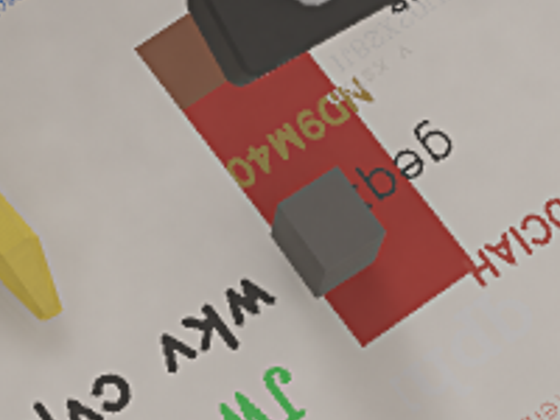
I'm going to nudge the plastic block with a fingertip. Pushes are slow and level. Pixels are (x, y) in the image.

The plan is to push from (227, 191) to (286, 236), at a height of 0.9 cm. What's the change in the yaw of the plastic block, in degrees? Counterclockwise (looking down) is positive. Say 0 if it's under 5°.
8

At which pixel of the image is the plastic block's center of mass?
(326, 233)

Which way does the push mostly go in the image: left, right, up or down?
right
